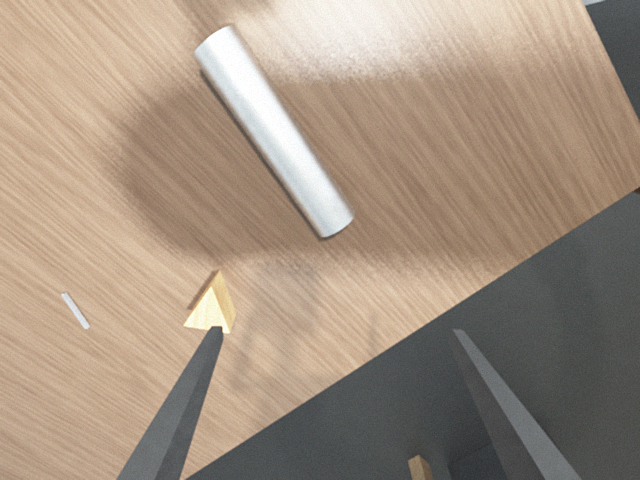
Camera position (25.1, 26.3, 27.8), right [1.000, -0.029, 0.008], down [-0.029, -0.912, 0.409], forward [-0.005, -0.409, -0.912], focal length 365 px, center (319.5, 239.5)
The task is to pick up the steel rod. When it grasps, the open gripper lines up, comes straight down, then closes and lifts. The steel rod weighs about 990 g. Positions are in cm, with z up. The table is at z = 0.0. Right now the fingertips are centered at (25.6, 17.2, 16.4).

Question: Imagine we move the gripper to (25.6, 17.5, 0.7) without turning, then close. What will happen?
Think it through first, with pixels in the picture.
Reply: Open fingertips: (270, 199) and (383, 202)
Their height above the table: 0.7 cm
Way in: clear.
The fingers overlap it by 2.6 cm from their tips.
Width at the pads: 4.6 cm
Once gripped, the pads press on it about 20° from head-on.
Weight: about 990 g
Center of mass: (281, 141), 5.6 cm horizontally from the middle of where it's gripped
That's more twist than the pads can resist.
Answer: It swings in the fingers, since they grip too far from its center of mass.

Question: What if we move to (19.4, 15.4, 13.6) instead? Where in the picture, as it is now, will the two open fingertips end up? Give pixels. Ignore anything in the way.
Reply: (112, 329) and (297, 332)

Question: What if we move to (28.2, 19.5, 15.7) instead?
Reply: (289, 268) and (520, 273)

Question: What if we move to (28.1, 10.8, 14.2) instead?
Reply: (299, 404) and (469, 407)

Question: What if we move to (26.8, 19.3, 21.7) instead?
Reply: (210, 406) and (590, 411)

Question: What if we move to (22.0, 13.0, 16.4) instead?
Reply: (154, 413) and (357, 415)

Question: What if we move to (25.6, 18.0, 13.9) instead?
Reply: (234, 281) and (434, 284)

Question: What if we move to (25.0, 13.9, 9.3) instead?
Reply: (248, 301) and (394, 303)
